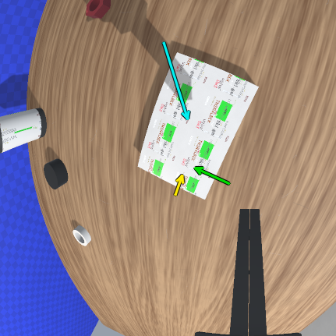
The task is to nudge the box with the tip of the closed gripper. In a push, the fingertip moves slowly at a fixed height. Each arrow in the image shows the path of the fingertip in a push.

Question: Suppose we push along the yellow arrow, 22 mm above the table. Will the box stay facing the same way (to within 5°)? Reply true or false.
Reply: true
